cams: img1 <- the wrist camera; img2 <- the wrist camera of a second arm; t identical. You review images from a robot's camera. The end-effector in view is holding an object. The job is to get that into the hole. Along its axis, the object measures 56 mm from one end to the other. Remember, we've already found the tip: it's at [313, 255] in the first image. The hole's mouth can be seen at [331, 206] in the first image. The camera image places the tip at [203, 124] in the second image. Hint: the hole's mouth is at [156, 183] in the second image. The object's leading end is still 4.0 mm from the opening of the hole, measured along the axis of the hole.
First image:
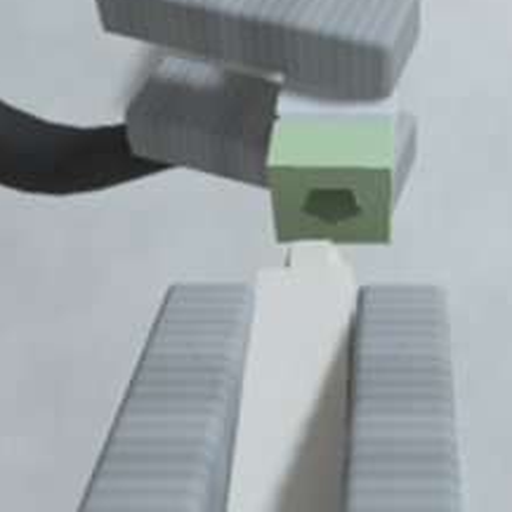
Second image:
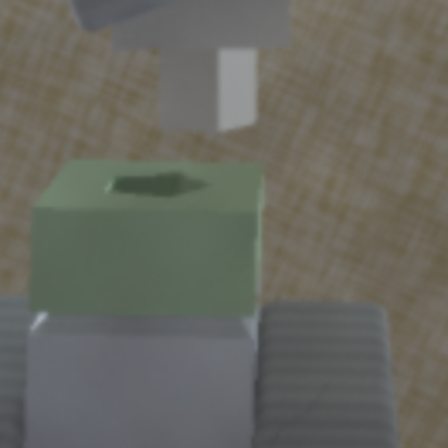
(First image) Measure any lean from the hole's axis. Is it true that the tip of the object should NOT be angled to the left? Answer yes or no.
yes

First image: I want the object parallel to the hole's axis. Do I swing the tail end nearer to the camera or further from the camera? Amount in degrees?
further, 2 degrees

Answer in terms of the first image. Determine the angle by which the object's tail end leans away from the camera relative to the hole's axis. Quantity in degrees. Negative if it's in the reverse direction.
-2

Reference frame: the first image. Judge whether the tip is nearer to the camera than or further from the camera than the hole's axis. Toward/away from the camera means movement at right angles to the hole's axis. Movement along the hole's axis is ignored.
further

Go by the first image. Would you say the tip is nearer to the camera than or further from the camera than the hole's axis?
further
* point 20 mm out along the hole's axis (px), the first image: [312, 395]
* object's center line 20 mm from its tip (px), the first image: [298, 454]
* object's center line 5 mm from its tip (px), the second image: [203, 40]
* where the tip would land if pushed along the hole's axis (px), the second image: [201, 191]
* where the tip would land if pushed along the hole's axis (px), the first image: [316, 223]

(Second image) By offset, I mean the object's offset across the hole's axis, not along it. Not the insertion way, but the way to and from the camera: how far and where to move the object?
2 mm farther from the camera

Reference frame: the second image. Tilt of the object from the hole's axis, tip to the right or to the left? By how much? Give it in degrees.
right, 2 degrees
